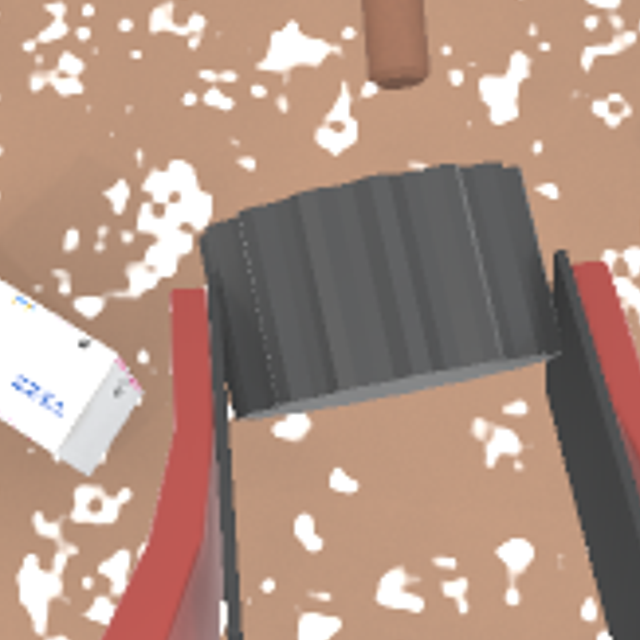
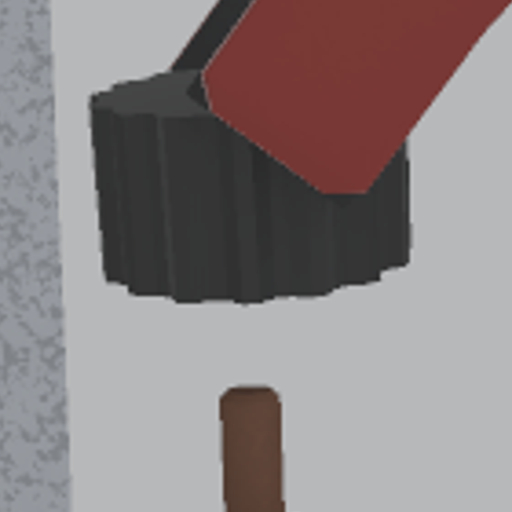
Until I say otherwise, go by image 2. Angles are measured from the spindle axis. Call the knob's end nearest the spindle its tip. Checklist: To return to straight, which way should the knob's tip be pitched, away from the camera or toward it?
The tip should be pitched 8° toward the camera.
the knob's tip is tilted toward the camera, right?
no
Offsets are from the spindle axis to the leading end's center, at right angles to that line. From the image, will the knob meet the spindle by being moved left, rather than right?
Yes
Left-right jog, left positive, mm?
1 mm
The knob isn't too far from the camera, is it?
Yes, it is.
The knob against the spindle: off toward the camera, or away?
away
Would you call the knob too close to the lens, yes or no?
No
